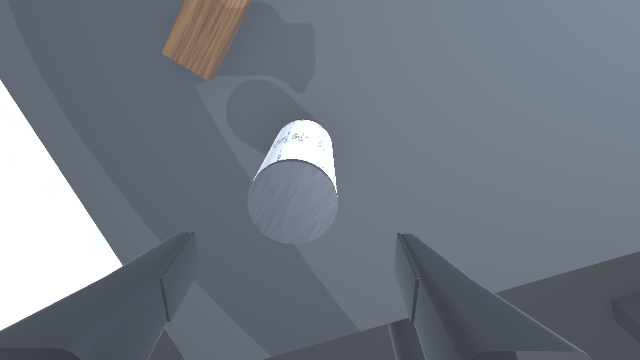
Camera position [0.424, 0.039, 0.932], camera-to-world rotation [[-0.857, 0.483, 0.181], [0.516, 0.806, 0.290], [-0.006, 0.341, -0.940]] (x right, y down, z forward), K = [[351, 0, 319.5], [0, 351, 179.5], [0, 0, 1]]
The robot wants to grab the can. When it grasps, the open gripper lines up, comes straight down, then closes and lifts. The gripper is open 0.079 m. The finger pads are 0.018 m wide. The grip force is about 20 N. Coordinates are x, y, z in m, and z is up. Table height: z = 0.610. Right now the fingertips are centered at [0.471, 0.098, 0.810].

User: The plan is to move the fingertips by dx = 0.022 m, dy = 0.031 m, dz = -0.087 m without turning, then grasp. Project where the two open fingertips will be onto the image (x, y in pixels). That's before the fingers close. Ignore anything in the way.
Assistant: [242, 231] and [361, 231]

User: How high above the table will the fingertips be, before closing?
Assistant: 0.113 m

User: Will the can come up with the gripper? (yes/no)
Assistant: no

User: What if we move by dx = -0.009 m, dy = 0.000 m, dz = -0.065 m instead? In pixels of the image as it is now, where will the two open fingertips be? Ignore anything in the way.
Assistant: [247, 183] and [386, 184]

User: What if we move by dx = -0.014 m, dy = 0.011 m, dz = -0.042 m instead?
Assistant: [259, 211] and [413, 211]

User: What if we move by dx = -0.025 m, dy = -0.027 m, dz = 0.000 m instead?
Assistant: [206, 165] and [423, 166]
